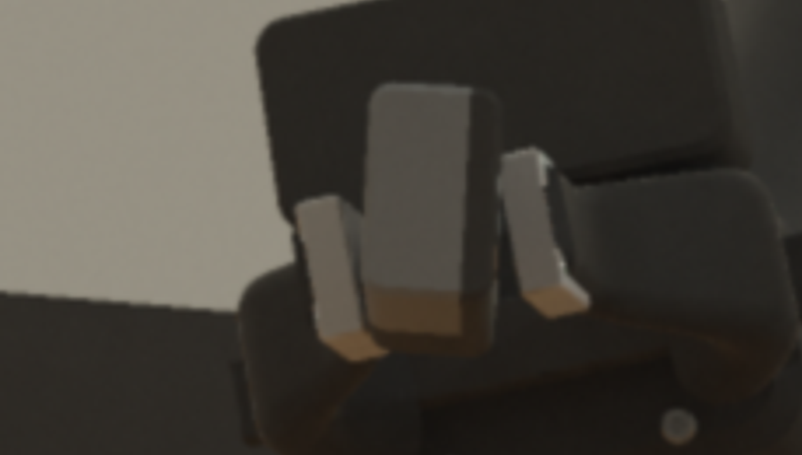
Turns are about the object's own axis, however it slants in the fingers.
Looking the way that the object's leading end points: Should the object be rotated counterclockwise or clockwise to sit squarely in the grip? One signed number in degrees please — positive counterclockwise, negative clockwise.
-14.8
